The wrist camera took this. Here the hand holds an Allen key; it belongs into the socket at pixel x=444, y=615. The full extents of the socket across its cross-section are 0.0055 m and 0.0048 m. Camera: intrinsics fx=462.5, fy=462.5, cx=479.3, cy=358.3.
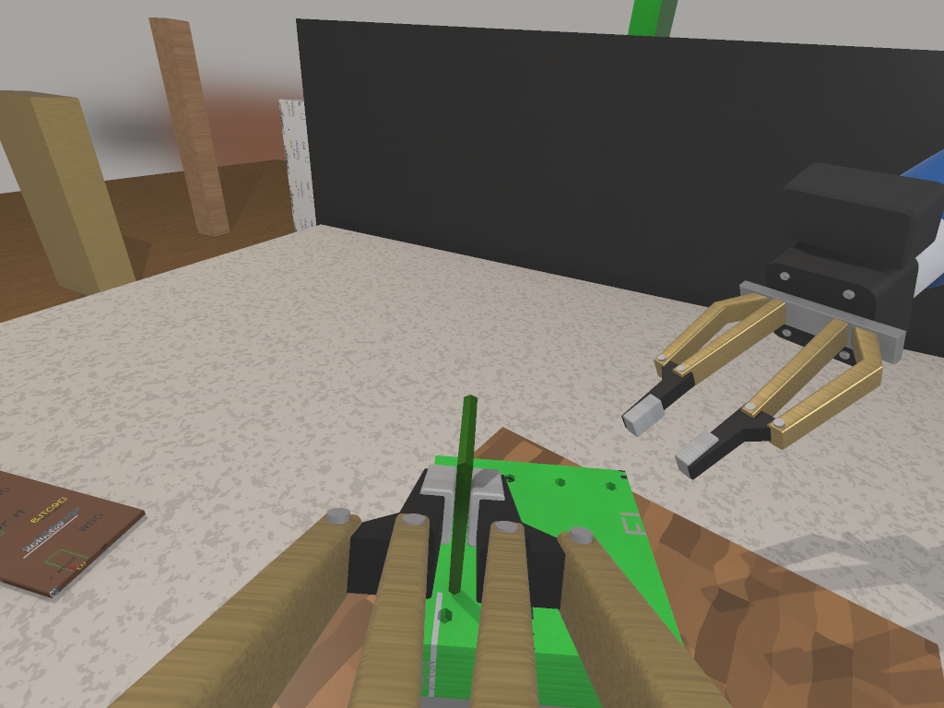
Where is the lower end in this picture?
(454, 588)
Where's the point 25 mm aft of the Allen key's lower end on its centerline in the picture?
(457, 550)
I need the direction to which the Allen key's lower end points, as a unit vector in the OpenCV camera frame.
[-0.07, 0.79, 0.60]
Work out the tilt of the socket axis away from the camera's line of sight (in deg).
30°
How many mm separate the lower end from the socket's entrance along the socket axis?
2 mm
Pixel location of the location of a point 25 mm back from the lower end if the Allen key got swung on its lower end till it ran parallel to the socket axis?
(458, 541)
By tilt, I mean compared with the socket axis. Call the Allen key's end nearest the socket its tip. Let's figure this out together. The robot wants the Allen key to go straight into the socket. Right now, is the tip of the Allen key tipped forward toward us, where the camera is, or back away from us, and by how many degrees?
Back away from us, 7 degrees.
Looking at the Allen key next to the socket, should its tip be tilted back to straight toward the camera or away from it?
Its tip should be tilted back toward the camera.
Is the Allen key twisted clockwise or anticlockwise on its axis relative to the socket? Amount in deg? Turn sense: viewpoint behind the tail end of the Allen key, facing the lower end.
0°
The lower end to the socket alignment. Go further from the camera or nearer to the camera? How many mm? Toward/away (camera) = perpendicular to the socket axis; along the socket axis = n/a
Nearer, 9 mm
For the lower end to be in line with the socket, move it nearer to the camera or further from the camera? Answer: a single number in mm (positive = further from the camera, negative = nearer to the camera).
-9
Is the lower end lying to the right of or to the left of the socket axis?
Right
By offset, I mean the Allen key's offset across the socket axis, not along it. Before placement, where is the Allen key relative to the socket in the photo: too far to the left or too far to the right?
It's too far to the right.
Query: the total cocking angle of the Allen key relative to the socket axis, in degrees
7°
